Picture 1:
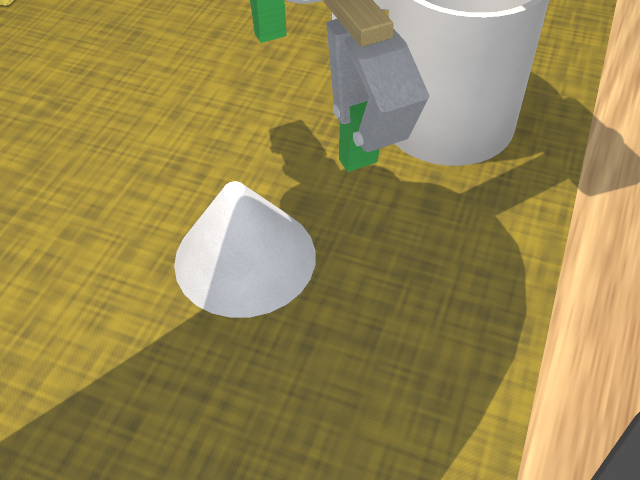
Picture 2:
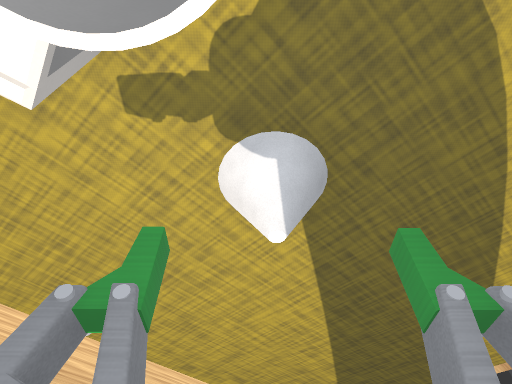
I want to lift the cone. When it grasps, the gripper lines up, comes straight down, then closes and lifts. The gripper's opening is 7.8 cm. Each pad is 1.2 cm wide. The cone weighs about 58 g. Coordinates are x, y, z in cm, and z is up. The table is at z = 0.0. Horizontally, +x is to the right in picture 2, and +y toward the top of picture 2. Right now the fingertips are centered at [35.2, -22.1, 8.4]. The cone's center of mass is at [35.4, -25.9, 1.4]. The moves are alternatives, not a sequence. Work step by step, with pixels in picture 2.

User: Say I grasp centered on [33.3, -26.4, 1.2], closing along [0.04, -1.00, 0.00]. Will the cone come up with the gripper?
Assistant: Open fingertips: [232, 142] and [243, 244]
Their height above the table: 1.2 cm
Way in: clear.
The fingers overlap it by 1.9 cm from their tips.
They meet a corner or a slope.
That's too steep for friction to hold.
Answer: No

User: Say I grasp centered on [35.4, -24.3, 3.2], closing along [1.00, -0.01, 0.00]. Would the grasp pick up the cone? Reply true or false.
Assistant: Open fingertips: [200, 192] and [353, 193]
Their height above the table: 3.2 cm
Way in: clear.
The fingers overlap it by 0.7 cm from their tips.
They meet a corner or a slope.
That's too steep for friction to hold.
Answer: false
